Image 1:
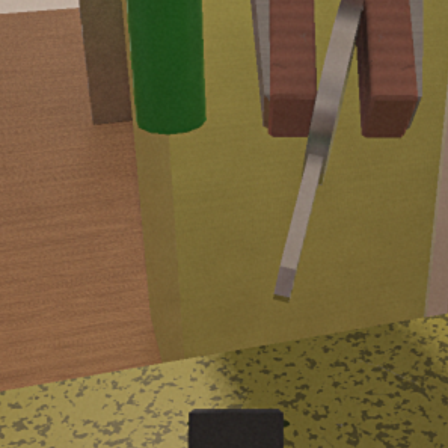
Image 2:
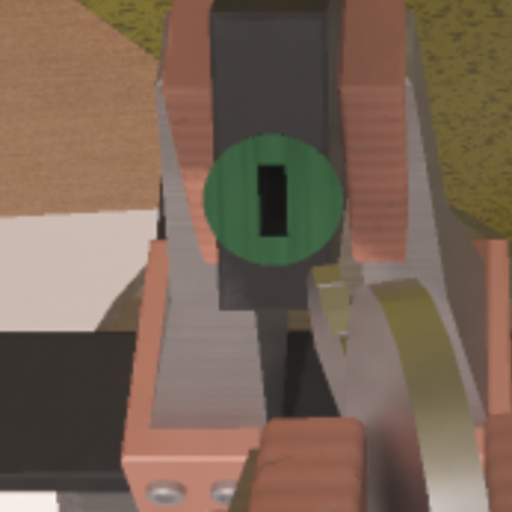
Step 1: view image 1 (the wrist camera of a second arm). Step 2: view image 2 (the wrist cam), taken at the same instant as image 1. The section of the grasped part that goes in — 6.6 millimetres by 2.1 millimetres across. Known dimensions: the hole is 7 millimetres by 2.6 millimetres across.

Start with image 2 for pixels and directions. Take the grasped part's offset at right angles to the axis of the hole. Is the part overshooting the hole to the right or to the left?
right
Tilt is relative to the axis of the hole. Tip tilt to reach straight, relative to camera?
6.9° toward the camera.
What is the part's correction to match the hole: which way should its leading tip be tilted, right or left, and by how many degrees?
Right, 12.7 degrees
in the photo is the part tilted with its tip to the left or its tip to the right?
left
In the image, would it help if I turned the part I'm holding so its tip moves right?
Yes
